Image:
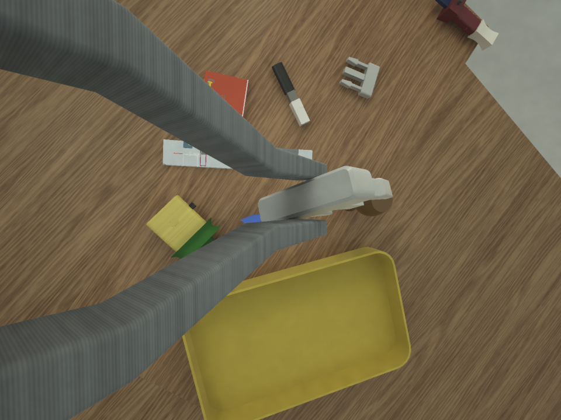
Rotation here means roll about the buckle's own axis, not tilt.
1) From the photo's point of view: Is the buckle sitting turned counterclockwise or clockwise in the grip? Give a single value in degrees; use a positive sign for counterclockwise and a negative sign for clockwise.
16
